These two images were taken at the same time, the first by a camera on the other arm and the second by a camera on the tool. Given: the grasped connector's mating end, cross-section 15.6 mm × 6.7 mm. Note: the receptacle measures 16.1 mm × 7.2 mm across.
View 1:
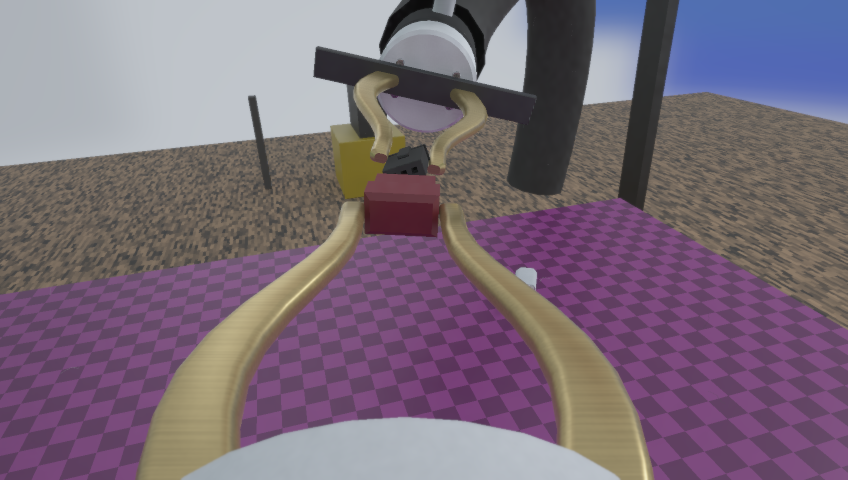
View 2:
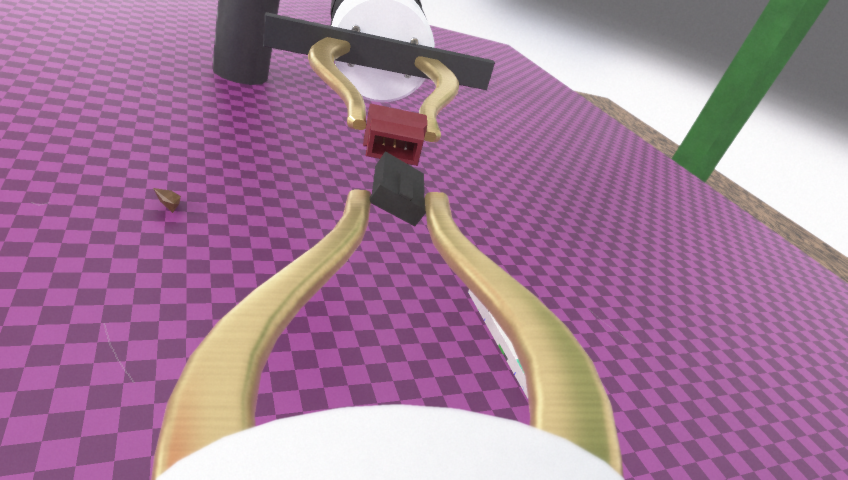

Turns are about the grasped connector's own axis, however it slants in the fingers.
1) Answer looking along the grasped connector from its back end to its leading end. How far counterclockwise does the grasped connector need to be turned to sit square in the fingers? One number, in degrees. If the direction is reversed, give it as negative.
+30.5
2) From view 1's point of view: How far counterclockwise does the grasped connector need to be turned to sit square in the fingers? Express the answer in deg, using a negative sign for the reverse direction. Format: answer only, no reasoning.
-30.5
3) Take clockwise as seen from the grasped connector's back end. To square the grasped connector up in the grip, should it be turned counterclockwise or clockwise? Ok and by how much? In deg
Counterclockwise, 30.5°
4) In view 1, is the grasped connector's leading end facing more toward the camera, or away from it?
Toward
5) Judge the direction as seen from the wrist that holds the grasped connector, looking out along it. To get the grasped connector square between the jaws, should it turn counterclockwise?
Yes
